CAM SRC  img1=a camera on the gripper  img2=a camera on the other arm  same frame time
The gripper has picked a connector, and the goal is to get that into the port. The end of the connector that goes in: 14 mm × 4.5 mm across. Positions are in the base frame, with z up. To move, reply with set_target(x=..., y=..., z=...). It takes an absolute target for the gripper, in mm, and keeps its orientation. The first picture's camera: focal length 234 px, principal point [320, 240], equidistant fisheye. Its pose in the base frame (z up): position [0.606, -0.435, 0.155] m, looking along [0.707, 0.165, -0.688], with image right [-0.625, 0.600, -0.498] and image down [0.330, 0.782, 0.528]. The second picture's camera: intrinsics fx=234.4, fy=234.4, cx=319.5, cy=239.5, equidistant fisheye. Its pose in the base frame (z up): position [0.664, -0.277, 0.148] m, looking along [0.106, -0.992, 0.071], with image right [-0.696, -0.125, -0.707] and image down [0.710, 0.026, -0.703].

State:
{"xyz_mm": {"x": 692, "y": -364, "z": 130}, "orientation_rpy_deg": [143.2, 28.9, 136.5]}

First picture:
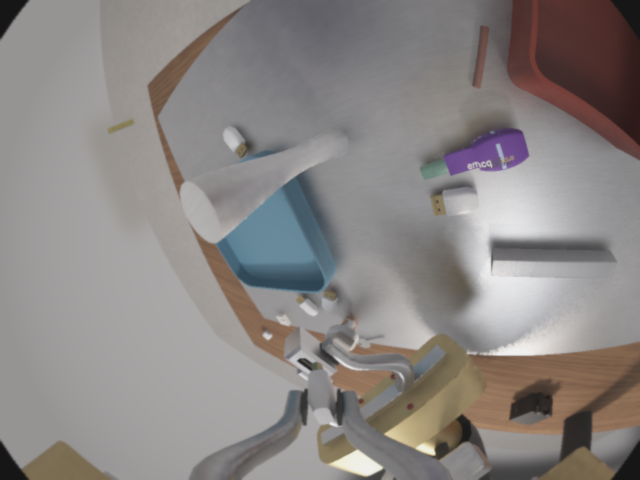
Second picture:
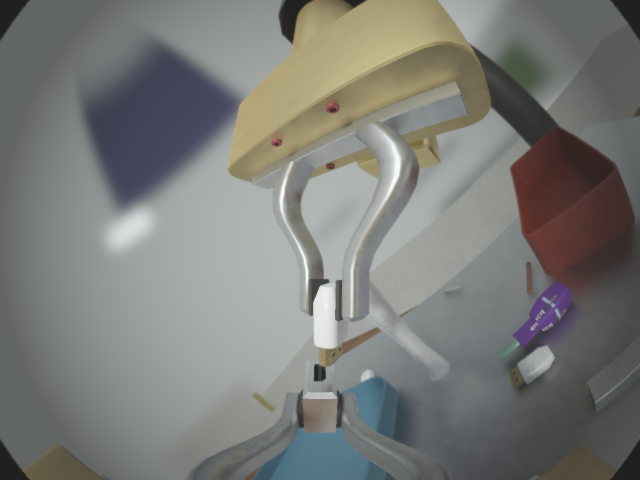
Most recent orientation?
[143.2, 28.9, 136.5]
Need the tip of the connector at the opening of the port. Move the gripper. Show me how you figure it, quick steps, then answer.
Now at {"x": 692, "y": -364, "z": 130}
Move by {"x": 9, "y": -2, "z": -2}
x: 692 + 9 = 701
y: -364 - 2 = -366
z: 130 - 2 = 128
Answer: set_target(x=701, y=-366, z=128)
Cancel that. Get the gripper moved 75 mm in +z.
set_target(x=692, y=-364, z=205)
